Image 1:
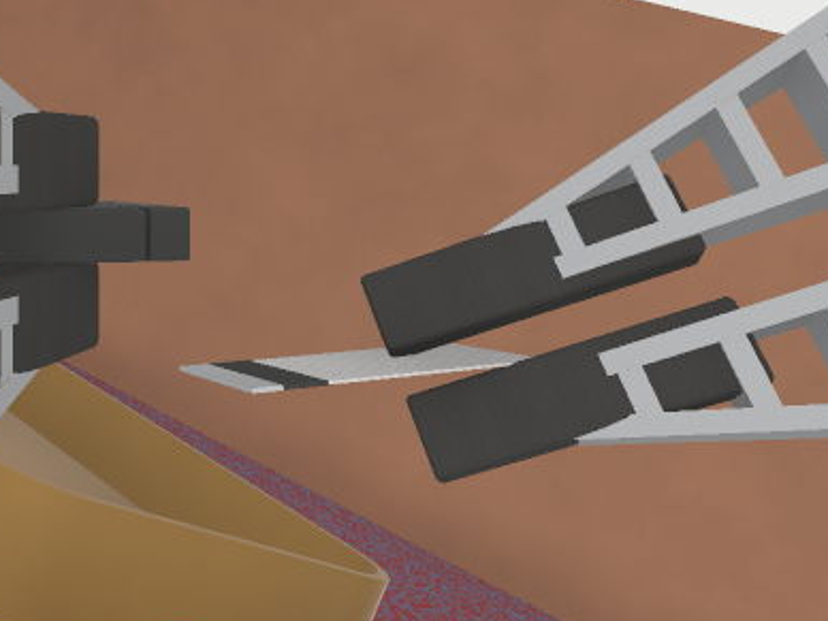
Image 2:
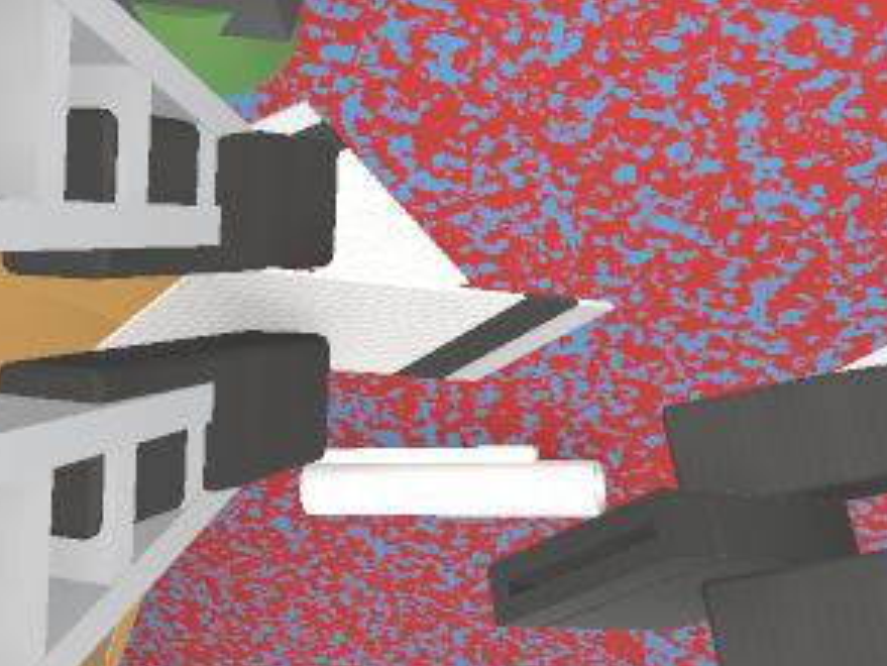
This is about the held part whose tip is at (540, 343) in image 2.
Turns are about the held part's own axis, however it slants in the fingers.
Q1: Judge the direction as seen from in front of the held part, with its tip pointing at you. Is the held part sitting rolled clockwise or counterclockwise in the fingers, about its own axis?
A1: Clockwise
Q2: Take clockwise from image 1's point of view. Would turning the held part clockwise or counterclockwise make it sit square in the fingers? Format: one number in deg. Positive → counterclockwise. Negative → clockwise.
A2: 25
